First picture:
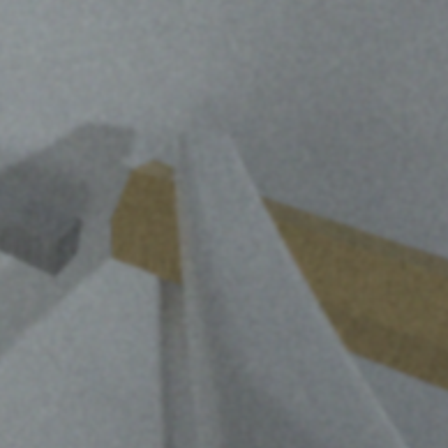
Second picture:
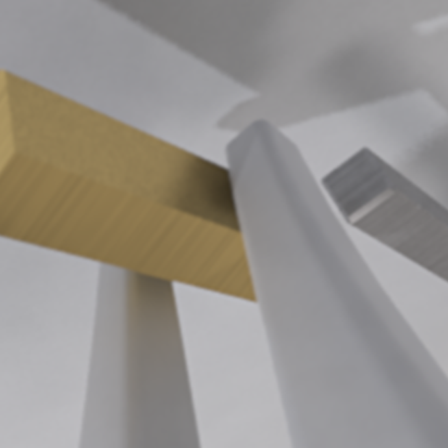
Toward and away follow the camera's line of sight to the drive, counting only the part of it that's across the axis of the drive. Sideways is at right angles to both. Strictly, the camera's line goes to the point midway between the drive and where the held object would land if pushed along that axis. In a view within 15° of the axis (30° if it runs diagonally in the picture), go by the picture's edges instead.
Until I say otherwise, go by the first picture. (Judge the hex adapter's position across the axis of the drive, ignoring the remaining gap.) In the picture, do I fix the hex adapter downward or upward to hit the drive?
Fix it downward in the picture.
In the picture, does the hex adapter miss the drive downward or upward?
It misses upward in the picture.
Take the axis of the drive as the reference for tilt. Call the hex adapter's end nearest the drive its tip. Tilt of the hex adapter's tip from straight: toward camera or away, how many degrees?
Away, 2.5°
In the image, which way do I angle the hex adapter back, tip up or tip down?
Tip up
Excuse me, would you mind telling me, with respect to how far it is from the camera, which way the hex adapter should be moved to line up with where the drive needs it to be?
Farther from the camera
